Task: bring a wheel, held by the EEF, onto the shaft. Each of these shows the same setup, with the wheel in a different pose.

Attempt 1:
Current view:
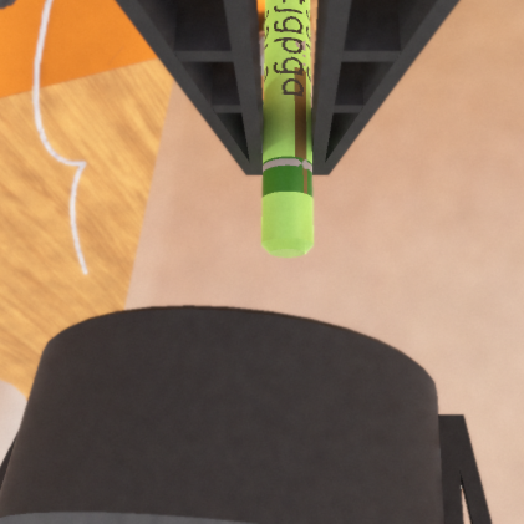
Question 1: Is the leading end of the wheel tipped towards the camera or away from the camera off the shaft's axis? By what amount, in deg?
away, 14 deg
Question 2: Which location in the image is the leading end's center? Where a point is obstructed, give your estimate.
(240, 382)
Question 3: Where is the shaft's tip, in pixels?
(287, 253)

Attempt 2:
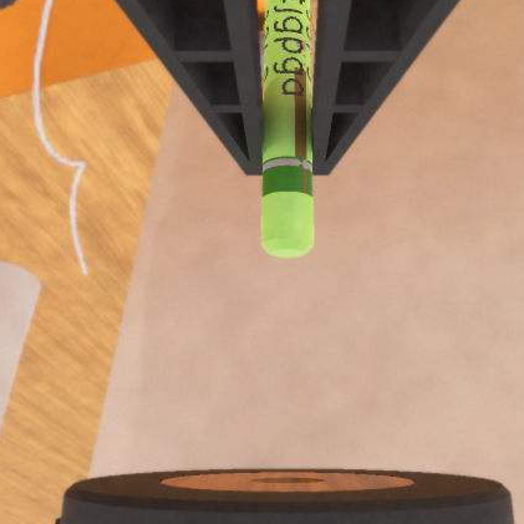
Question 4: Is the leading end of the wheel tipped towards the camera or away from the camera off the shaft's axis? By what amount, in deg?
0 deg
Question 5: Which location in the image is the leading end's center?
(287, 480)
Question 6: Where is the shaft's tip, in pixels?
(287, 253)

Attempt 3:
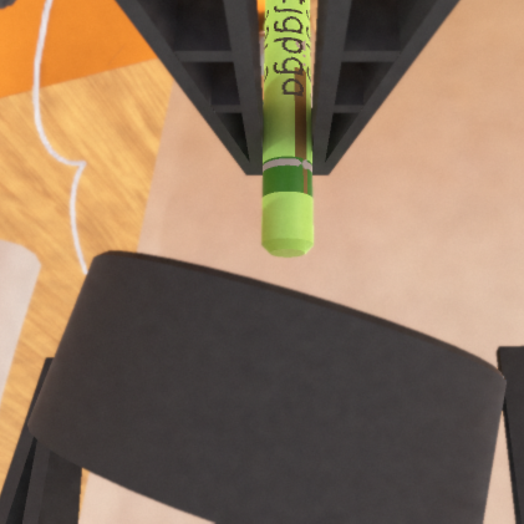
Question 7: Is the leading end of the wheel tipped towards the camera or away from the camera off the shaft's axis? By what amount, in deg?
towards, 3 deg
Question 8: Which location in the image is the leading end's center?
(294, 317)
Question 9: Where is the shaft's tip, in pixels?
(287, 253)

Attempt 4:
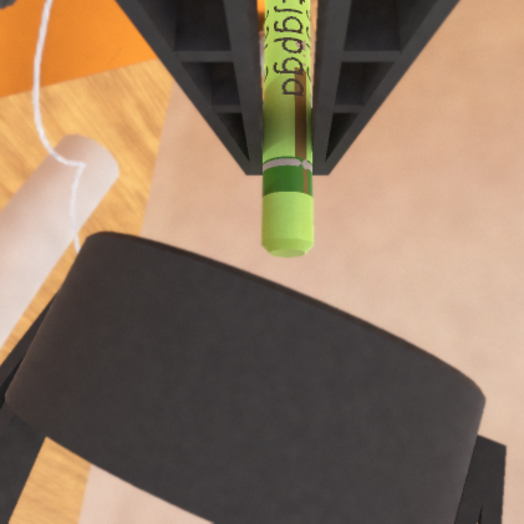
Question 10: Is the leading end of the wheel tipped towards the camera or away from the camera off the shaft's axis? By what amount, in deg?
towards, 2 deg
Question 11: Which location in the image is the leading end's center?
(280, 317)
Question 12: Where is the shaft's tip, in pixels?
(287, 253)

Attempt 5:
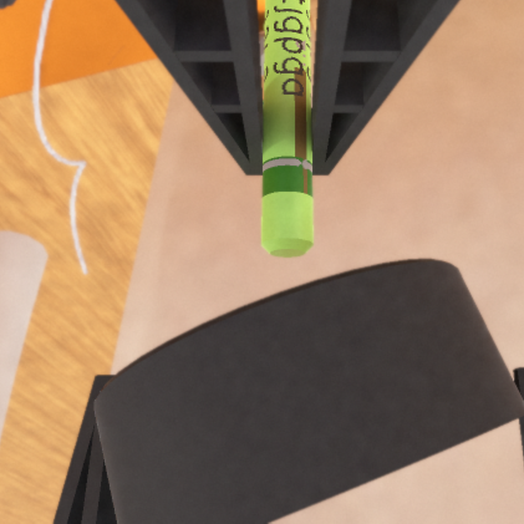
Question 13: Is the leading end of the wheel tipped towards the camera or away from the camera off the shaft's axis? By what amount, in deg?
away, 5 deg
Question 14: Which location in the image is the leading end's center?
(283, 340)
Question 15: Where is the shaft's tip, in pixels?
(287, 253)

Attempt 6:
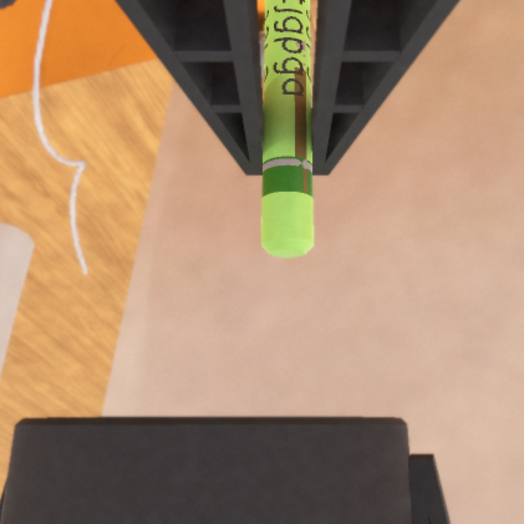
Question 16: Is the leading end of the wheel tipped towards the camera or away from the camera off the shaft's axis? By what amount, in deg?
0 deg
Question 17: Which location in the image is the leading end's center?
(216, 418)
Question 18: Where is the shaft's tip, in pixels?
(287, 253)

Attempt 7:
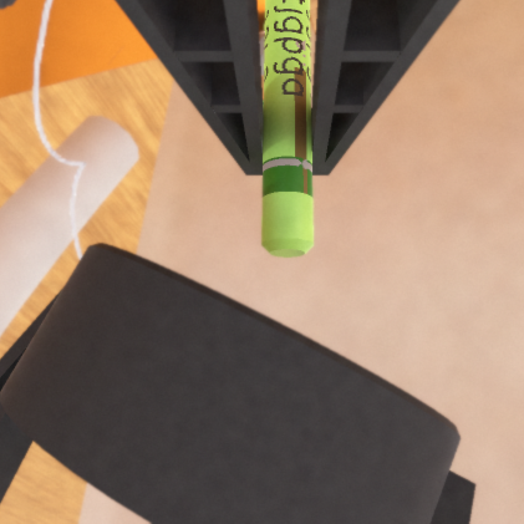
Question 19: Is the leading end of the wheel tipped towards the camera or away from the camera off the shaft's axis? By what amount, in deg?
towards, 3 deg
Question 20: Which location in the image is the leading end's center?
(270, 336)
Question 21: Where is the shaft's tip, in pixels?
(287, 253)

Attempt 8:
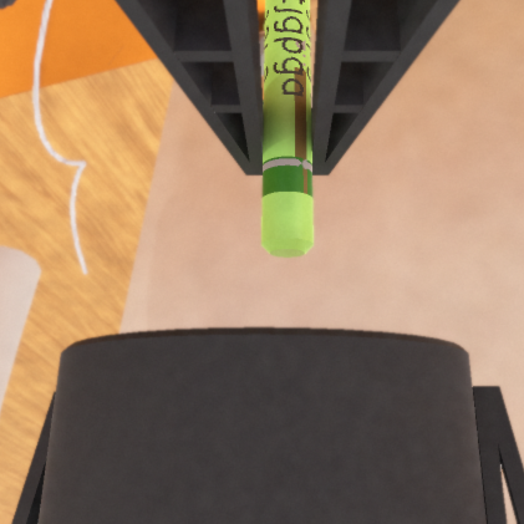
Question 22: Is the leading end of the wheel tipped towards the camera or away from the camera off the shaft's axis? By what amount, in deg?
0 deg
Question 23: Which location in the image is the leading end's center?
(266, 353)
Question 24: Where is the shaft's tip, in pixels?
(287, 253)
